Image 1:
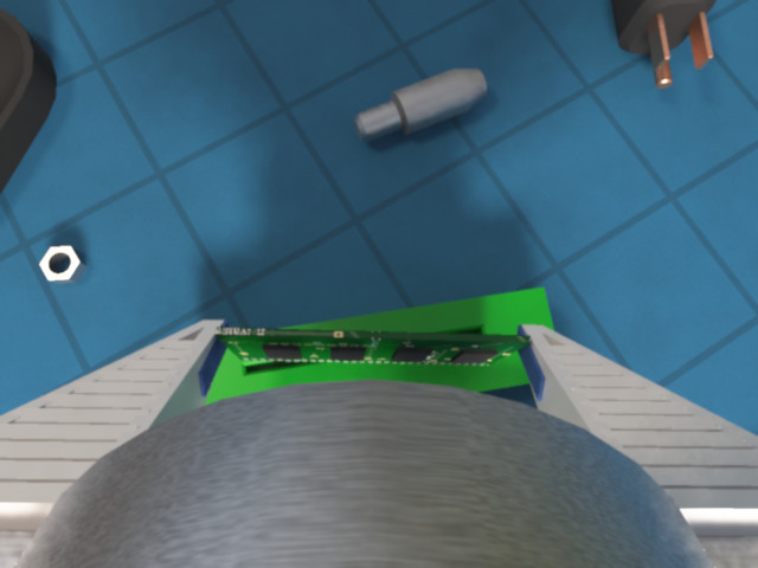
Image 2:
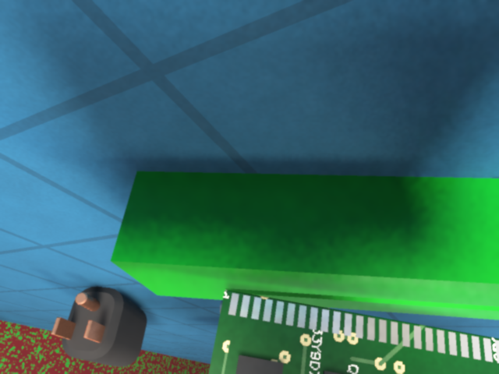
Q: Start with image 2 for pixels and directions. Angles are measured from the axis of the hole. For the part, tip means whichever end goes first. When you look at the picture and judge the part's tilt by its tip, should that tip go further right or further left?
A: The tip should go further left.
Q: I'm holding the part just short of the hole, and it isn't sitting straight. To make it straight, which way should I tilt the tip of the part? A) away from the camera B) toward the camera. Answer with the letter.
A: A
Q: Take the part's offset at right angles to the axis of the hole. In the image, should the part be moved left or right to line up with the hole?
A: Left
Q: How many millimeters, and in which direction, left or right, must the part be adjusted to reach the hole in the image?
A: 1 mm, left
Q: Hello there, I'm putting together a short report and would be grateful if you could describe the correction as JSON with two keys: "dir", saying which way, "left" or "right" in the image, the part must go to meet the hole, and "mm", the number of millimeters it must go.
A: {"dir": "left", "mm": 1}
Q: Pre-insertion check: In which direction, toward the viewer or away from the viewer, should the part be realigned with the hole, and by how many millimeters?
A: Away from the viewer, 3 mm
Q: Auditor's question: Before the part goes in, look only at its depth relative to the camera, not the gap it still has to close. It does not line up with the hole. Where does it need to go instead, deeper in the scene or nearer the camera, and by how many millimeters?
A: Deeper in the scene, 3 mm
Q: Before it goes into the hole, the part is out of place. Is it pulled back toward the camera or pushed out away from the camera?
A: Pulled back
